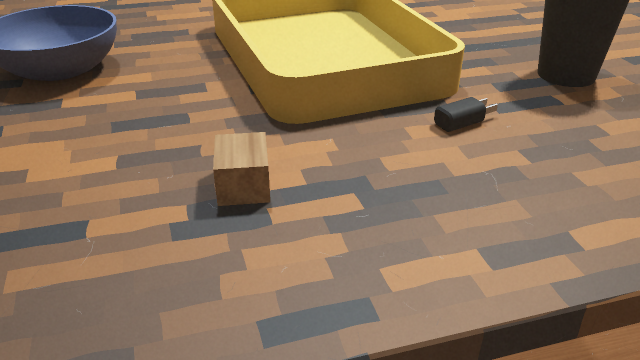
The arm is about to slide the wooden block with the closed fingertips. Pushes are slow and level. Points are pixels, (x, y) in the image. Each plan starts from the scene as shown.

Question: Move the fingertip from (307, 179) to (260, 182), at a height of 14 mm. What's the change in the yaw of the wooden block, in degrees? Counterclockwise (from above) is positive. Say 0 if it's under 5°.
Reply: -32

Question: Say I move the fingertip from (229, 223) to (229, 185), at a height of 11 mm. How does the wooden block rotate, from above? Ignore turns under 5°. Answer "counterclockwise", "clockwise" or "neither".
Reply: clockwise

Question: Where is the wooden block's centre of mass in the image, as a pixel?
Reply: (242, 167)

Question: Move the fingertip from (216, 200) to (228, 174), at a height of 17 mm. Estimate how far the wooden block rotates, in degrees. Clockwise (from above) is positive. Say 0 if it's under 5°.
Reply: 17

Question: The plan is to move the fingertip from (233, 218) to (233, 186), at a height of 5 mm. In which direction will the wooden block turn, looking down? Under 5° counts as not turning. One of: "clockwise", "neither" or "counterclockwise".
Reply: clockwise

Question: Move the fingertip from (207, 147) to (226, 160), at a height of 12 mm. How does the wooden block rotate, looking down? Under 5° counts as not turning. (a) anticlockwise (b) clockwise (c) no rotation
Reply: c
